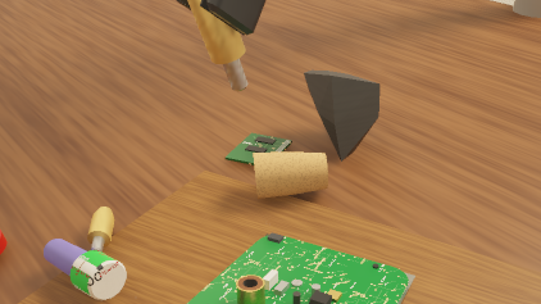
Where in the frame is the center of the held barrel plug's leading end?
(240, 88)

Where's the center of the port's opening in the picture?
(250, 283)

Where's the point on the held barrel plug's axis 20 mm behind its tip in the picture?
(217, 24)

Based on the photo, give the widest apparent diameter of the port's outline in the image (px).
15 px

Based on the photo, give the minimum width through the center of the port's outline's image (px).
9 px

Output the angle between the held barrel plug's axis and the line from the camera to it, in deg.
64 degrees

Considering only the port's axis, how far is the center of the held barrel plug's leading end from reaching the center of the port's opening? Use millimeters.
77.6 mm

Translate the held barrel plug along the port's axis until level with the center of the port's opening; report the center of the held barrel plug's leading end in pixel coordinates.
(250, 282)

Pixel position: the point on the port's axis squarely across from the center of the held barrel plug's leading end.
(240, 88)

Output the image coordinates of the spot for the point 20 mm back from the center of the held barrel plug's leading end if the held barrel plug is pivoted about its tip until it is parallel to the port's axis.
(236, 17)

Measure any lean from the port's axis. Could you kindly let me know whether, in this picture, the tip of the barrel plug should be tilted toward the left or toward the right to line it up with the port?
The tip should be tilted toward the left.

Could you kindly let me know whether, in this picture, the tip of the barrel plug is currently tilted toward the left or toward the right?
The tip is tilted toward the right.

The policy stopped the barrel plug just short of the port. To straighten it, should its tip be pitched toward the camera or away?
Its tip should be pitched toward the camera.
